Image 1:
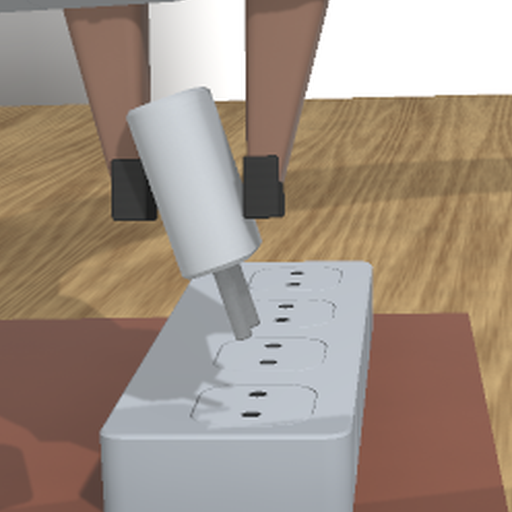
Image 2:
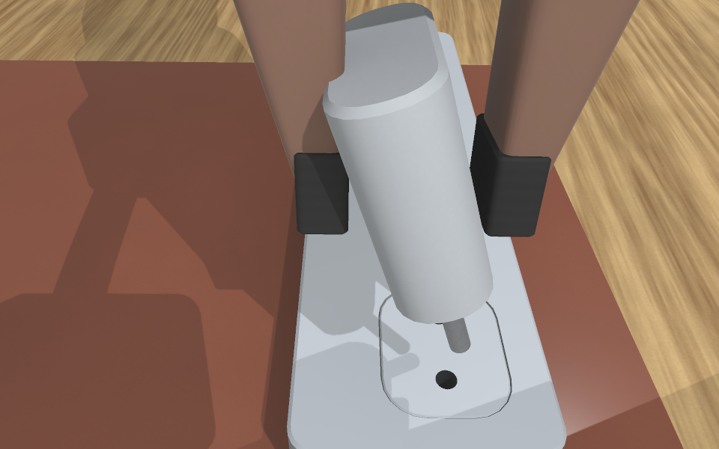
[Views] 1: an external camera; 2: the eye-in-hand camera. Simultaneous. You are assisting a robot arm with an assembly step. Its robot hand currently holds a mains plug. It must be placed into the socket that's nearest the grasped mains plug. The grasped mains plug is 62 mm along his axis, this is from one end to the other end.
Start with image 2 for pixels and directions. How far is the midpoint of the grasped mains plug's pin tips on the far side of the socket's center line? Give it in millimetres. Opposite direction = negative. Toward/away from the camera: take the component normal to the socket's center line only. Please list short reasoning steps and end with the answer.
Image 2: tip at (454, 312), socket at (441, 346)
Image 1: tip at (249, 332), socket at (254, 404)
Let g be the gap along the axis, d the offset away from image 2's camera, and s the offset to the right in image 2
s ≈ 1.3 mm
In image 2 it looks 7.8 mm out along the axis: 0.6 g + 0.8 d - 0.01 s = 7.8
In image 1 it looks 18.2 mm out along the axis: 0.96 g + 0.26 d - 0.1 s = 18.2
Solving: g = 20.6 mm, d = -5.7 mm
Answer: -5.7

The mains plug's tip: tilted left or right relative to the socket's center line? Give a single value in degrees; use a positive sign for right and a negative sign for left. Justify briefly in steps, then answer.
Tip at (454, 312)
50 mm back along its center line: (399, 114)
If it were straight, that would be at (496, 115)
The difference has a component of 96.7 px left
At about 6.1 px/mm, that's 96.7 / 6.1 = 15.9 mm
Its back end leans asin(15.9 / 50) = 19° that way, so its tip points right
Answer: 19

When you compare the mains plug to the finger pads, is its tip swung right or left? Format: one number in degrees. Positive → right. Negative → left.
18

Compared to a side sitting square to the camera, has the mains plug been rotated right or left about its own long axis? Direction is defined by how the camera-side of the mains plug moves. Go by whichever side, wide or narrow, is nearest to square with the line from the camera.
Left

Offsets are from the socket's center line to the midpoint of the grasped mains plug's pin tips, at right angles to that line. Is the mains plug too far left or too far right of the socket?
right

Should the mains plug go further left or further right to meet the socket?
left
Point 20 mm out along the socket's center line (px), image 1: (252, 329)
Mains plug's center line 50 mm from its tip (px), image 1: (183, 144)
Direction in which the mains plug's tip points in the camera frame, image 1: [0.34, 0.93, 0.13]
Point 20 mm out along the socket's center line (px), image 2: (452, 294)
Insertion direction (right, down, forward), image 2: [-0.02, 0.74, 0.68]
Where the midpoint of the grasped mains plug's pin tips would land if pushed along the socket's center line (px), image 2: (443, 365)
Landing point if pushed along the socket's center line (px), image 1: (251, 410)

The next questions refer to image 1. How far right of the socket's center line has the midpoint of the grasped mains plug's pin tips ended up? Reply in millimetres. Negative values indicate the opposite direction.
-0.8

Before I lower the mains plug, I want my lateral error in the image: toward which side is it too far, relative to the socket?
The left.
